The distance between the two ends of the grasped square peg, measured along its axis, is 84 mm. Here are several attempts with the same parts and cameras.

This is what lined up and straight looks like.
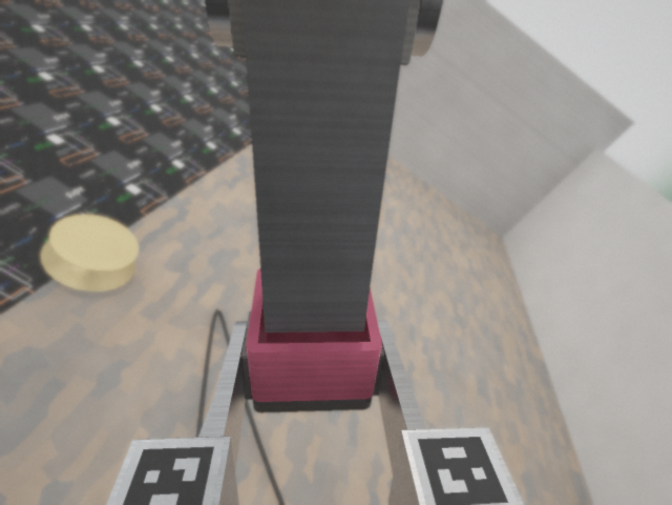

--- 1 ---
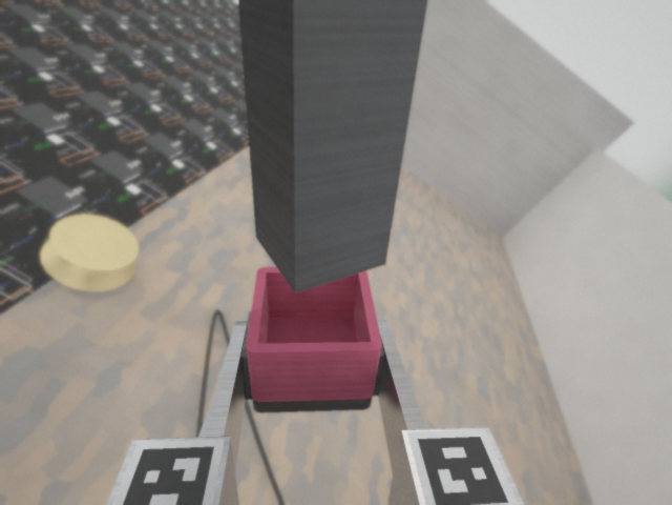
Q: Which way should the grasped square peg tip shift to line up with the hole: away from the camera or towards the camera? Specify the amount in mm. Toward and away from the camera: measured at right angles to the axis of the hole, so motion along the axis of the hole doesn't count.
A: Towards, 2 mm

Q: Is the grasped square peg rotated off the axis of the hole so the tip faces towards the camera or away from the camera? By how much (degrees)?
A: 0°

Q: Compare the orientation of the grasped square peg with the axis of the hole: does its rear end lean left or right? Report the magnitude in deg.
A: 0°
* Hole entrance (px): (313,304)

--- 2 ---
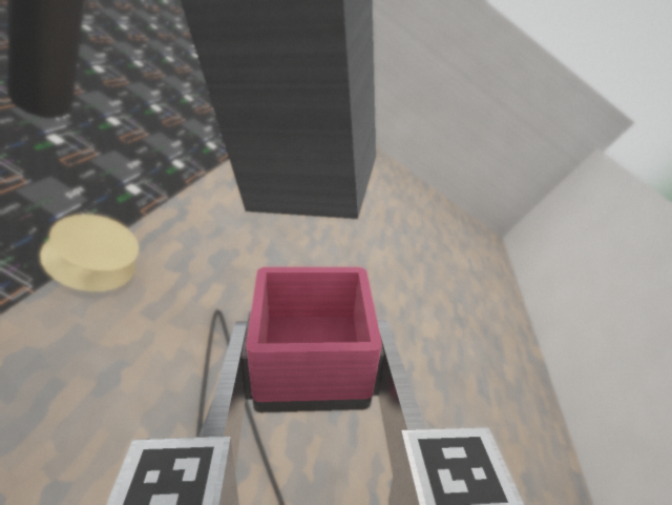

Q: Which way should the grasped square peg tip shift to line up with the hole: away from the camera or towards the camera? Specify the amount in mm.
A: Towards, 2 mm

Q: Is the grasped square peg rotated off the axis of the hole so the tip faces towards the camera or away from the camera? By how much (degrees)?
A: Away, 7°

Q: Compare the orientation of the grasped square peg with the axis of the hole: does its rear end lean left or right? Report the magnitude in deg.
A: Left, 9°
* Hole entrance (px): (313,304)

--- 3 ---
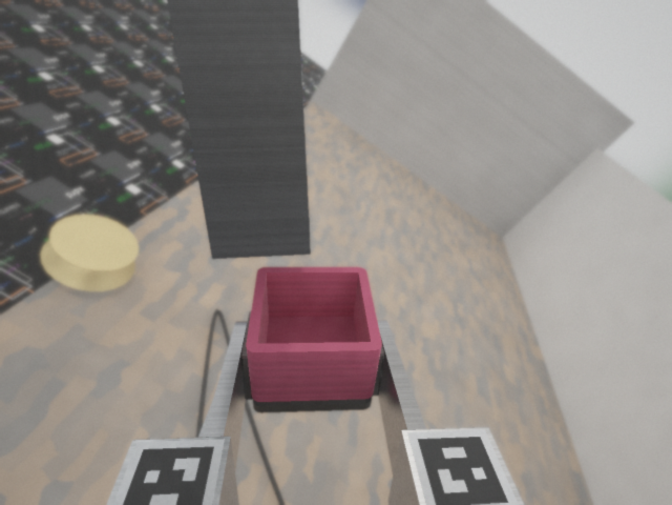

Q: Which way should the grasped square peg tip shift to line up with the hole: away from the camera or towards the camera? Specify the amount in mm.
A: Towards, 12 mm

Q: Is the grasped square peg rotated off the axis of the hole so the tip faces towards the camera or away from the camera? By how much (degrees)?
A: Towards, 10°

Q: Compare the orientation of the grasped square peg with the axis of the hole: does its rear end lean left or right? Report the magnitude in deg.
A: Left, 3°
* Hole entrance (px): (313,304)

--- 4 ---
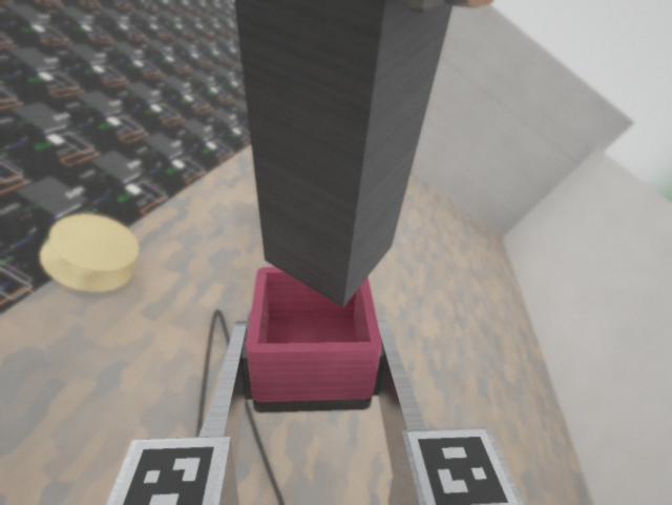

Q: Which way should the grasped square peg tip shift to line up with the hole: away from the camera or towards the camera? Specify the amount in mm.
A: Towards, 5 mm

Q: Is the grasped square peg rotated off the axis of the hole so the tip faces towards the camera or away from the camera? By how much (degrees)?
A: Away, 14°
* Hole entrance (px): (313,304)

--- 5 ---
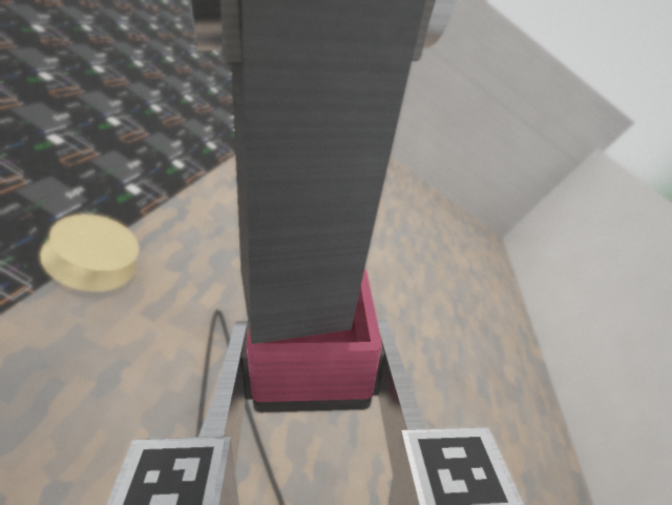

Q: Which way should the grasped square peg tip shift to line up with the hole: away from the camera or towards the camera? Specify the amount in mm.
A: Away, 2 mm

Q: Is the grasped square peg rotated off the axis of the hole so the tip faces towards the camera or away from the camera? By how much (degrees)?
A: Away, 5°

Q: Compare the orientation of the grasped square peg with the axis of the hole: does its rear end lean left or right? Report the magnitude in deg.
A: Right, 3°
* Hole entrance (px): (313,304)

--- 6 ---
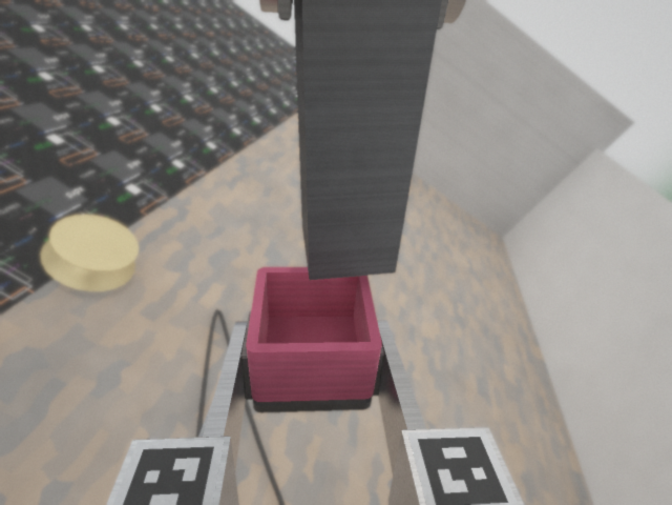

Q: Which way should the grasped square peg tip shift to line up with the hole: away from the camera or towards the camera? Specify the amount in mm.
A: Towards, 16 mm

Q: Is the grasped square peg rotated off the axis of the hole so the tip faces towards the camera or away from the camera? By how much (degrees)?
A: Away, 5°

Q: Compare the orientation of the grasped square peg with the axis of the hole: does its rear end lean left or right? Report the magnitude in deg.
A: Left, 2°
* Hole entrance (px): (313,304)

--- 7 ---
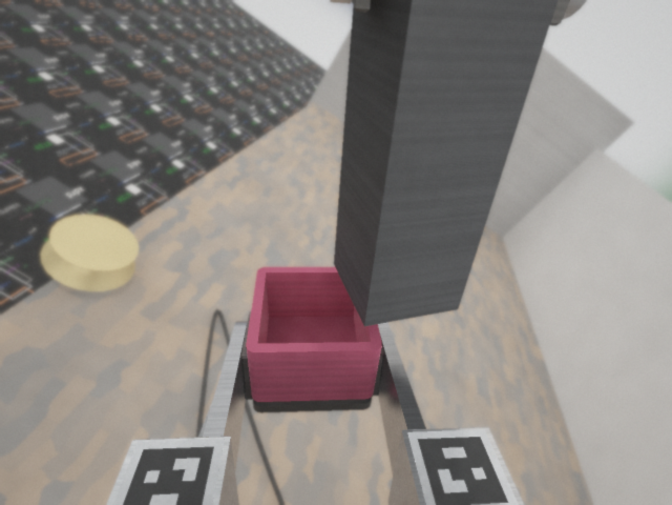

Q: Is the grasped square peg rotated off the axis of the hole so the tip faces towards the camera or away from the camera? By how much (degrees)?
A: Towards, 1°

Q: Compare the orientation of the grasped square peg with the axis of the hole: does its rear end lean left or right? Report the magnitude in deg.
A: 0°
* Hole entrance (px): (313,304)
